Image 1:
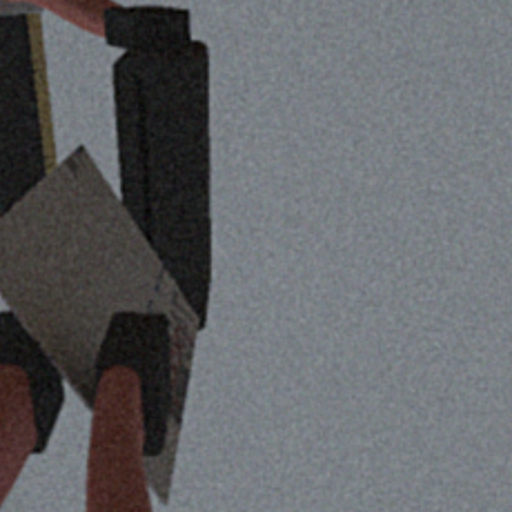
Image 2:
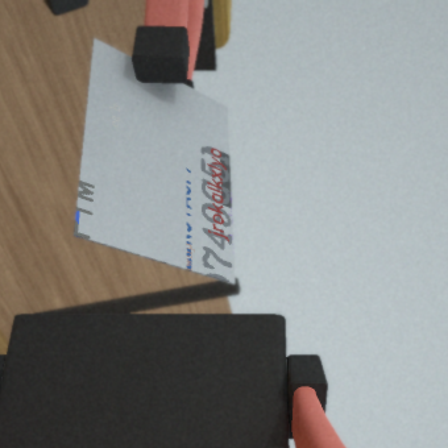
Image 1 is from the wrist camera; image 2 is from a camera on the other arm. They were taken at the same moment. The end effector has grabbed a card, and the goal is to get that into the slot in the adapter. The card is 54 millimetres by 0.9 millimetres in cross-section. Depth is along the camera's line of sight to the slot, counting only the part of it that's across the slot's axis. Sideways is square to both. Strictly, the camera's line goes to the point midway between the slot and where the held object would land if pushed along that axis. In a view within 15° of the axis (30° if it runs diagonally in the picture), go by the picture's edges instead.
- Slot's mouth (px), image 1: (145, 183)
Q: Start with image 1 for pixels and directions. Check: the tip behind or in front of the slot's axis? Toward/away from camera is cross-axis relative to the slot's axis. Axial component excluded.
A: Behind
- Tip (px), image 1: (142, 237)
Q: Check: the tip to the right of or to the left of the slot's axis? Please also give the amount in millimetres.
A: Right, 4.3 mm
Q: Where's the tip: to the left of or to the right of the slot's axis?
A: Right
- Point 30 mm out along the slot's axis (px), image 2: (139, 244)
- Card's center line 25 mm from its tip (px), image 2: (162, 200)
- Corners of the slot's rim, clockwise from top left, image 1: (136, 80), (144, 80), (154, 274), (147, 274)
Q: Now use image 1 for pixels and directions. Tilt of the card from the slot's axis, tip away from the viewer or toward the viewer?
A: Away
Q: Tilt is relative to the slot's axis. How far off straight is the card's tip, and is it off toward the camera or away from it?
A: 2°, away from the camera
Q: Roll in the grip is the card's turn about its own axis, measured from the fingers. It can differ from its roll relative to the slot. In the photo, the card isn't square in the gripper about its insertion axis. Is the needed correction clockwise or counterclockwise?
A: Clockwise
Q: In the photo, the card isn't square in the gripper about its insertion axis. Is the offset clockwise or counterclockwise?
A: Counterclockwise
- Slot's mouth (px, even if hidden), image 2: (130, 326)
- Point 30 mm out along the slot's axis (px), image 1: (132, 216)
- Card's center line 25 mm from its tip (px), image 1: (128, 268)
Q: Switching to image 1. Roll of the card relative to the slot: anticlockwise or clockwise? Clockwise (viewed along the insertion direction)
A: Anticlockwise
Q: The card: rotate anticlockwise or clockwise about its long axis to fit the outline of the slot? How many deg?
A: Clockwise, 31°
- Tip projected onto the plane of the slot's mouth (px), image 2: (155, 329)
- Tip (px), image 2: (161, 262)
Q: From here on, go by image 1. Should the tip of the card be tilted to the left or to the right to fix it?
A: The tip should be tilted to the left.
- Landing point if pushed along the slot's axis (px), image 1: (152, 208)
